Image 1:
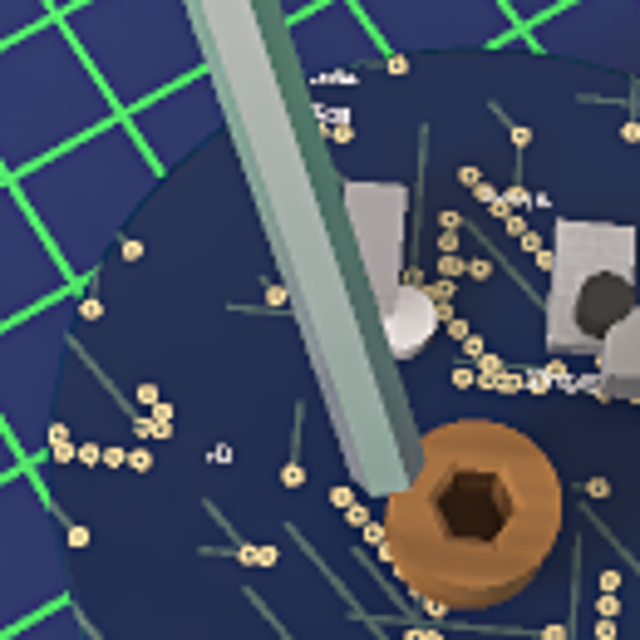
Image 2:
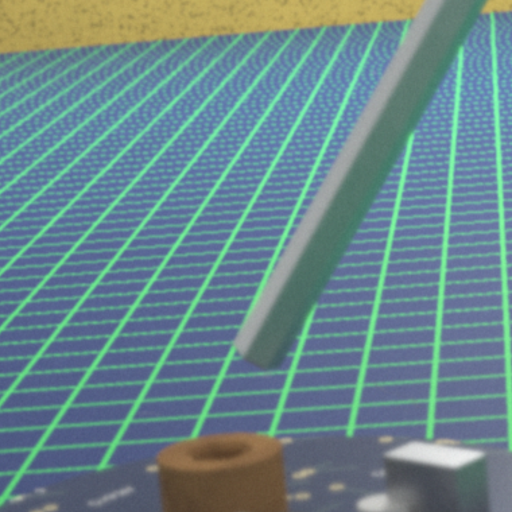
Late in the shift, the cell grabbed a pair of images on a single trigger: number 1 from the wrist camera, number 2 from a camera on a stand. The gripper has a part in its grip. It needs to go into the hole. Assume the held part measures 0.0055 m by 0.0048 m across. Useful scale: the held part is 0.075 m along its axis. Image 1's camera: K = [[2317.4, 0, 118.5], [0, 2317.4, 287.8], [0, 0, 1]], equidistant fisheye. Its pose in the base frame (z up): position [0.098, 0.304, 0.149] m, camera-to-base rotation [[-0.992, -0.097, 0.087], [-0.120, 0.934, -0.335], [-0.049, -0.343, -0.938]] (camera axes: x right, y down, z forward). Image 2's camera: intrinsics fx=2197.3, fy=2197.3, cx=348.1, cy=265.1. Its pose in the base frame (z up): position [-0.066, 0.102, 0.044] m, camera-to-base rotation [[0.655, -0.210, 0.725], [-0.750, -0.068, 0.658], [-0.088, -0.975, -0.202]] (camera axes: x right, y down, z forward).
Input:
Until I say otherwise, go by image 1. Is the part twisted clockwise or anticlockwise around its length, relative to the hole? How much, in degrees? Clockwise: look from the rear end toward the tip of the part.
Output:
Anticlockwise, 11°
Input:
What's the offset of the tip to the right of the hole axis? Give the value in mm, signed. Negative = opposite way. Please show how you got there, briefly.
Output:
Tip at (390, 472), hole at (476, 503)
Gap along the axis ≈ 8.0 mm
Pushed straight in, it lands at (383, 501)
Its miss has a component of 89.4 px to the left
Scale that way ≈ 13.34 px/mm
Offset = 89.4 / 13.34 = 6.7 mm
So: -6.7
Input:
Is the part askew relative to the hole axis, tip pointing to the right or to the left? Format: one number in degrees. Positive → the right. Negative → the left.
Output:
24
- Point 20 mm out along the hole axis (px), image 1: (506, 426)
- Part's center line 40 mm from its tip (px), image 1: (236, 16)
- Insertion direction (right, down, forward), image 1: [0.05, 0.34, 0.94]
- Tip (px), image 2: (254, 358)
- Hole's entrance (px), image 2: (219, 451)
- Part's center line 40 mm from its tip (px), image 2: (443, 24)
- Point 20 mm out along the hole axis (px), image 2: (199, 260)
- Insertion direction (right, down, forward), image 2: [0.09, 0.98, 0.20]
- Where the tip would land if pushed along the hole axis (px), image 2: (262, 432)
